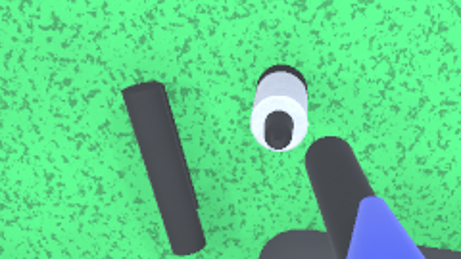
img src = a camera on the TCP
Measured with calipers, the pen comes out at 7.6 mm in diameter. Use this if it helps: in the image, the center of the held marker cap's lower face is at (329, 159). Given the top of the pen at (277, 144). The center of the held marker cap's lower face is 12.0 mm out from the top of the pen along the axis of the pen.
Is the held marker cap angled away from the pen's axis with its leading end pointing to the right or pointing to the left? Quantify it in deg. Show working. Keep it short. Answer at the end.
Leading end at (329, 159)
30 mm back along its center line: (354, 220)
If it were straight, that would be at (334, 215)
The difference has a component of 20.4 px to the right
At about 5.31 px/mm, that's 20.4 / 5.31 = 3.8 mm
Its back end leans asin(3.8 / 30) = 7° that way, so its leading end points to the left
=> left, 7°
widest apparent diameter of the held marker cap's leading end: 50 px
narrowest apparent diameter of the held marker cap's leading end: 46 px
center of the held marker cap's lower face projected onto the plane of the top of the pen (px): (327, 141)
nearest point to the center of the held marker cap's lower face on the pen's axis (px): (275, 162)
